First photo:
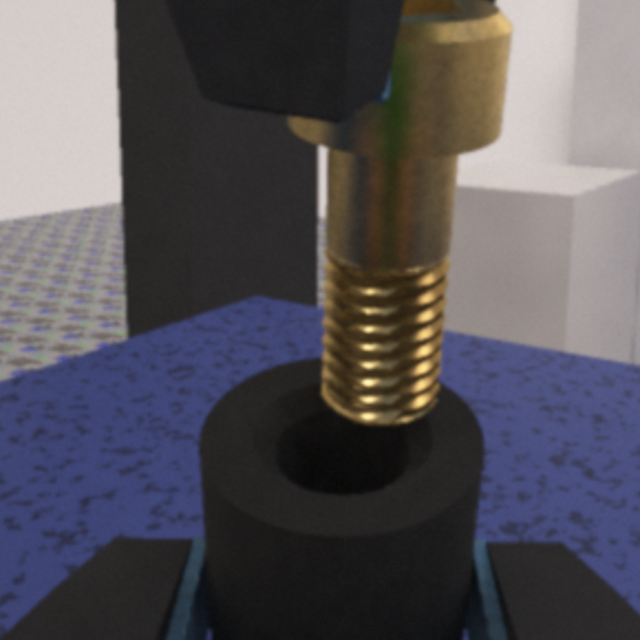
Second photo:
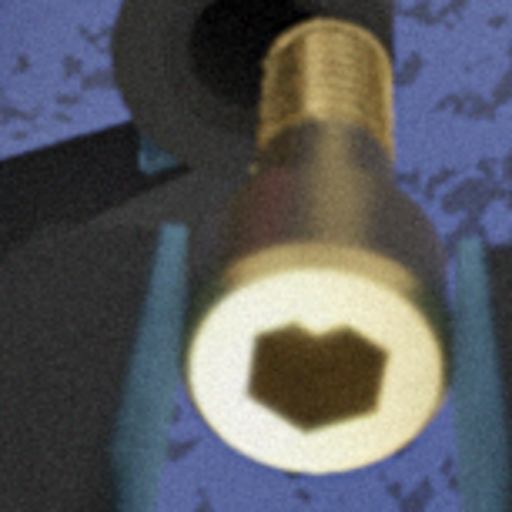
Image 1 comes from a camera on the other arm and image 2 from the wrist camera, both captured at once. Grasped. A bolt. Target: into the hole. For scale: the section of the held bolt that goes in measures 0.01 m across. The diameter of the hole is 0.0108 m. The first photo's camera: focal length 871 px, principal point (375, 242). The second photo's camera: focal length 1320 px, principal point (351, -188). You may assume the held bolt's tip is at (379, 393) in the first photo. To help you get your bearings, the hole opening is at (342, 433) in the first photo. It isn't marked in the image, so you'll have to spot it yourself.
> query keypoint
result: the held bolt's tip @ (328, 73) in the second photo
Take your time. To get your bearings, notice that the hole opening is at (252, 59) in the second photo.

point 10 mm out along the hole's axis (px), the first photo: (345, 323)
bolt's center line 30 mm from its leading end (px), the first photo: (399, 35)
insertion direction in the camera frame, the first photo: [-0.04, 0.90, 0.43]
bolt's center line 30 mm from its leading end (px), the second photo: (317, 346)
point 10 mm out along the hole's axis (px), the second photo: (241, 130)
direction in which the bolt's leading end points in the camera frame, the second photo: [0.00, -0.33, 0.94]
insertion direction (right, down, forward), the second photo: [0.01, -0.32, 0.95]
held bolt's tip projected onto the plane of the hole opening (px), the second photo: (328, 72)
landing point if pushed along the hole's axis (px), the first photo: (379, 395)
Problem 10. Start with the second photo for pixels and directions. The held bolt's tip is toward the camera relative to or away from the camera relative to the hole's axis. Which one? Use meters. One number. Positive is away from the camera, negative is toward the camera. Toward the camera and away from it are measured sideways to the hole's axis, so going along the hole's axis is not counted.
0.0005
